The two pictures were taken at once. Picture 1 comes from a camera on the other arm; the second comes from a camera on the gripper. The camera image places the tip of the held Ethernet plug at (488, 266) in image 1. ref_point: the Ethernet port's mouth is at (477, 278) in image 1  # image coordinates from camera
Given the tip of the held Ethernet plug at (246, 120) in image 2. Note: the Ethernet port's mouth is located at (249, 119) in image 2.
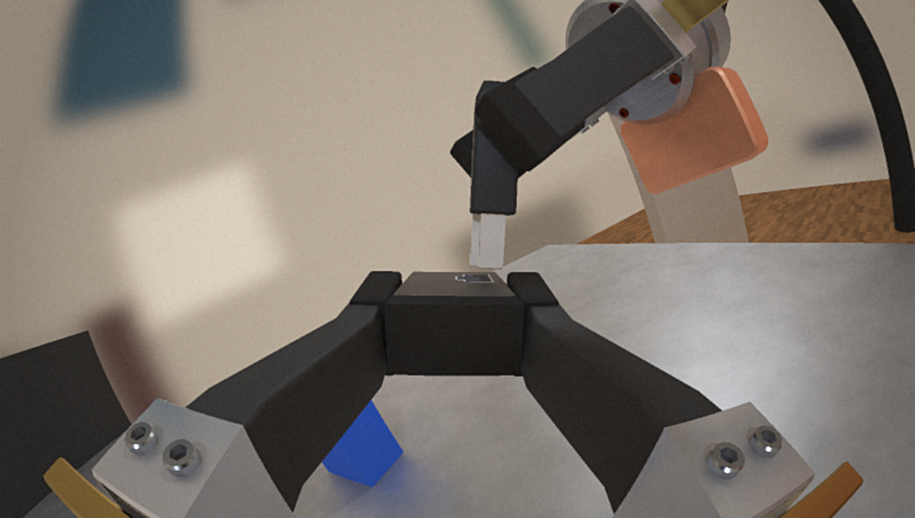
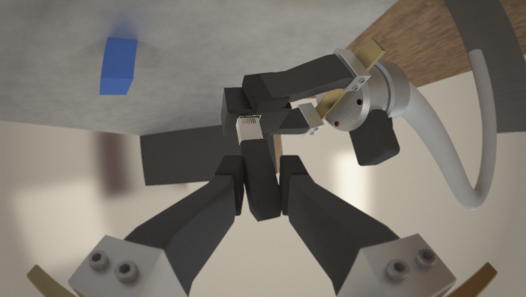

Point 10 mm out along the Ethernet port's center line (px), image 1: (477, 242)
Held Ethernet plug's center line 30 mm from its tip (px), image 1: (493, 162)
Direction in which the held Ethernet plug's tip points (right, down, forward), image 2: [-0.22, -0.89, 0.40]
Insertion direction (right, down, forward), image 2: [-0.21, -0.91, 0.36]
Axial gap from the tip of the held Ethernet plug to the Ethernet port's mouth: 3.1 mm
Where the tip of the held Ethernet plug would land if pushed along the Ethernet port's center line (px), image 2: (245, 116)
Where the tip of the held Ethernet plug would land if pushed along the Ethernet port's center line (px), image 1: (488, 276)
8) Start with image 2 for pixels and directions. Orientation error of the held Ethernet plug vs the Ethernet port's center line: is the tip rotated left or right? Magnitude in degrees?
Left, 1°
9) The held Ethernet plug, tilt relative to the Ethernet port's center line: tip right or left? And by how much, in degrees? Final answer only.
Left, 1°
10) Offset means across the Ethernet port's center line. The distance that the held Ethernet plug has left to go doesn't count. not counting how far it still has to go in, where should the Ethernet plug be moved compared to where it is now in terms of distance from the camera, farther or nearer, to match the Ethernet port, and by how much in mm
farther, 4.1 mm
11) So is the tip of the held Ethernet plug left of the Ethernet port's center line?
Yes
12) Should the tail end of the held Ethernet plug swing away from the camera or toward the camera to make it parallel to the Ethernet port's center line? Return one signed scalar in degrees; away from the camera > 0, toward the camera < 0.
2
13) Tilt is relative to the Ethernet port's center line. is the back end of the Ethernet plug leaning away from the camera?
no
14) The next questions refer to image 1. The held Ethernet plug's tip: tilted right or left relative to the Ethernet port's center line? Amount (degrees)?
Left, 2°
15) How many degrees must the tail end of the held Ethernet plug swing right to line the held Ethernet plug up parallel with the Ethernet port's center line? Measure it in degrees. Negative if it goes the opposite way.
-2
